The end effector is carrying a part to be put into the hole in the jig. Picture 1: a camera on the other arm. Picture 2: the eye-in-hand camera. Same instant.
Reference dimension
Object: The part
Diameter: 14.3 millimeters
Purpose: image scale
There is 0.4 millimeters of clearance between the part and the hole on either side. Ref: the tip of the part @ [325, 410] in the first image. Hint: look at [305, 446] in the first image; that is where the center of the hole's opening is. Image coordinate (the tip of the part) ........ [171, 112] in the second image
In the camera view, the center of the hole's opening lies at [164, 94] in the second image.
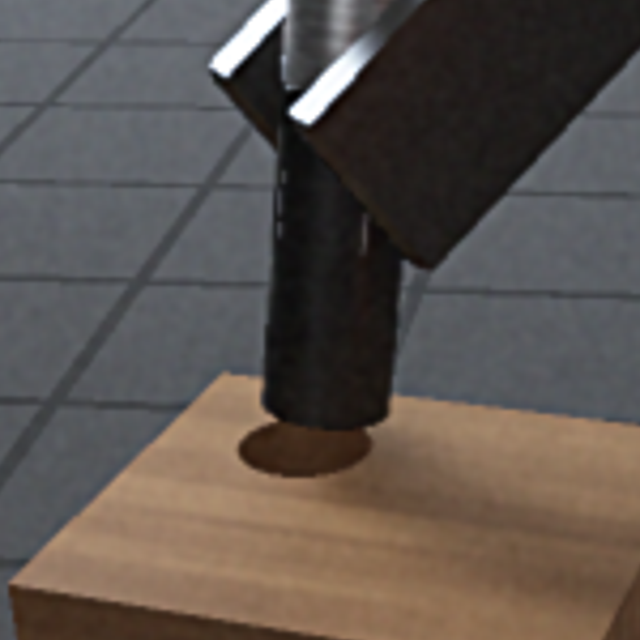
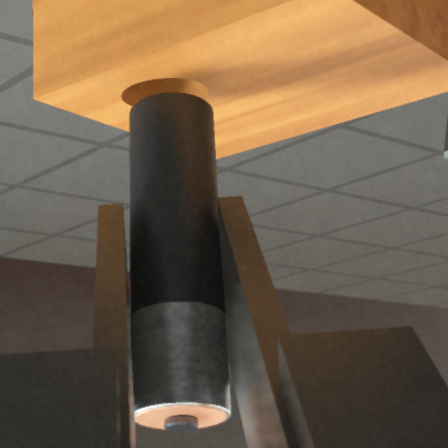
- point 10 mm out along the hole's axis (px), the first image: [299, 363]
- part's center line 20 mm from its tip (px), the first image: [339, 232]
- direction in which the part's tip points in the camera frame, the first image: [-0.09, 0.90, 0.42]
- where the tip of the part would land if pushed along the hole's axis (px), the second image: [169, 89]
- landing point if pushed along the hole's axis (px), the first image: [327, 443]
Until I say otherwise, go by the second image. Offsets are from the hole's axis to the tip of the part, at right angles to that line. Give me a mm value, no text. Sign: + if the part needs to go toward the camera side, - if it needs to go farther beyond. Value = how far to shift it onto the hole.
-2.3
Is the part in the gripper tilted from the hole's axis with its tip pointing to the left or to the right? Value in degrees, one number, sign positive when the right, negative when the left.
+1
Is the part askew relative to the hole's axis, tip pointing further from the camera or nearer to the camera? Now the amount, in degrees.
9 degrees further
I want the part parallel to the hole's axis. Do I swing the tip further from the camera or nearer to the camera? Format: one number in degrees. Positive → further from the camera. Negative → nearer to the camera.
-9
